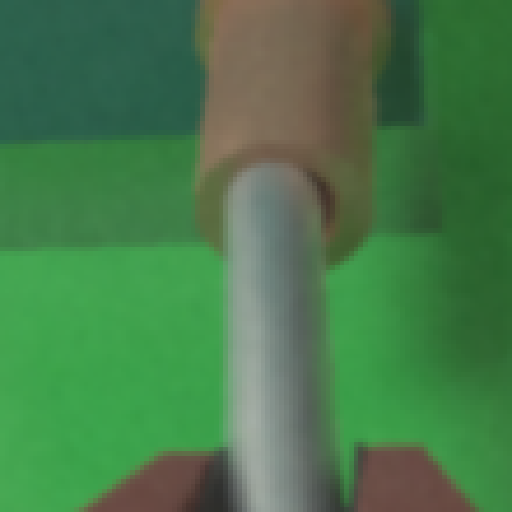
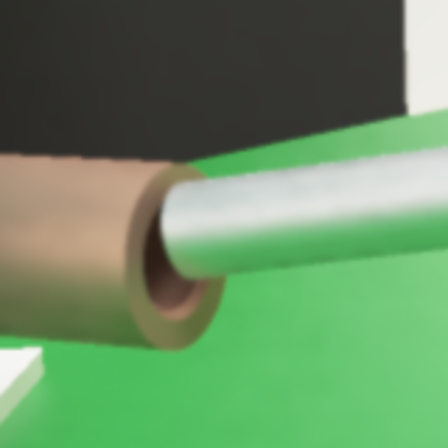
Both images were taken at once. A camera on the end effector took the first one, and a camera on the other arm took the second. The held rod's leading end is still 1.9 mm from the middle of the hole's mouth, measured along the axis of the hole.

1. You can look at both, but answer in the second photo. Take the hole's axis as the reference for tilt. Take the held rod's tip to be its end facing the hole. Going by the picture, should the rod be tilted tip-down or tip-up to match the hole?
tip-up

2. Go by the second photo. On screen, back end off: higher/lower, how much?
Higher, 9°

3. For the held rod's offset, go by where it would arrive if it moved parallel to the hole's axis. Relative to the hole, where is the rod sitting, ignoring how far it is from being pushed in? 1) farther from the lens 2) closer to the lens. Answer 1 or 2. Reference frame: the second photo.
2

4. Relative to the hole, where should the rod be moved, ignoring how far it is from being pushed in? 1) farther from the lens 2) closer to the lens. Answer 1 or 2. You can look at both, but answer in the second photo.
1

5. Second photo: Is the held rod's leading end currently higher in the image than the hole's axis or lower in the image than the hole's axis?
Higher

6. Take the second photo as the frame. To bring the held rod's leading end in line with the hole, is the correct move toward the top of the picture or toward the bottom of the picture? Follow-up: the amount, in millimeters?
3 mm down

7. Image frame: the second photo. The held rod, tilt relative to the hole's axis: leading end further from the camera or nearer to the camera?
Nearer

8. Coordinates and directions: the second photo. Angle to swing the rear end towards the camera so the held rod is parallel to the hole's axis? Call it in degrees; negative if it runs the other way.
3
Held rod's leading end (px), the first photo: (272, 203)
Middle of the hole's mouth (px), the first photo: (284, 212)
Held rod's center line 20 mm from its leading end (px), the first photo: (277, 318)
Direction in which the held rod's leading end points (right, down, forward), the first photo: [-0.05, -0.49, 0.87]
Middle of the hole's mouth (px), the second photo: (178, 258)
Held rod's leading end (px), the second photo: (188, 231)
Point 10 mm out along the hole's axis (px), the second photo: (265, 263)
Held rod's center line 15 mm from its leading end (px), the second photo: (326, 213)
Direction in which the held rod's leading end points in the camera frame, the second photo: [-0.90, 0.07, 0.44]
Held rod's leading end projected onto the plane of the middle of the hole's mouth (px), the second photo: (171, 230)
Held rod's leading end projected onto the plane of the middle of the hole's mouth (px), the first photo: (273, 190)
